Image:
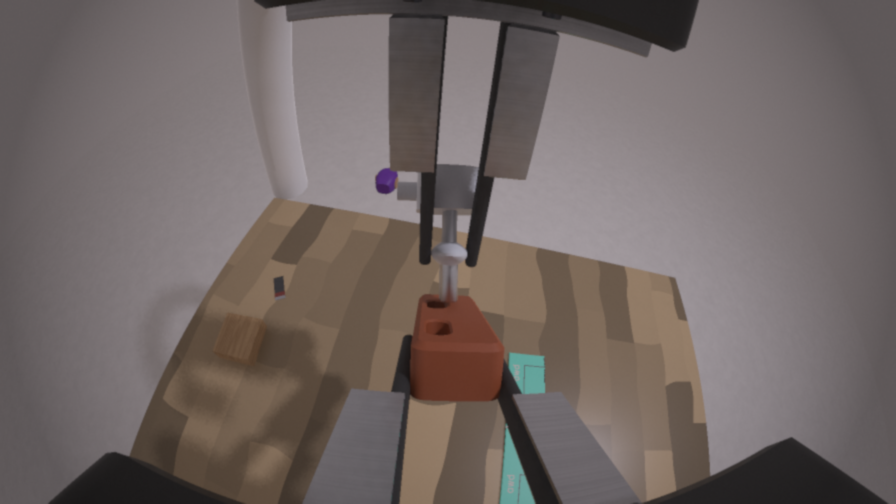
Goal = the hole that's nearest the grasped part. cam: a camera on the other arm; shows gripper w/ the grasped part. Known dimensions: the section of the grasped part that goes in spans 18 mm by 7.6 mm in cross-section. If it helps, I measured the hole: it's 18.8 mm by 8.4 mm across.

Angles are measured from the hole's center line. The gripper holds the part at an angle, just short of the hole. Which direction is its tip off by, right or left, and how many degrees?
Right, 2 degrees
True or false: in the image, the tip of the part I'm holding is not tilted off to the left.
True
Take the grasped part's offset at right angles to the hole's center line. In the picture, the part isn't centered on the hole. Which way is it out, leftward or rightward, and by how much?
Rightward, 5.3 mm
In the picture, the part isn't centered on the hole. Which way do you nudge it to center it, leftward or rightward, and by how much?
Leftward, 5.3 mm
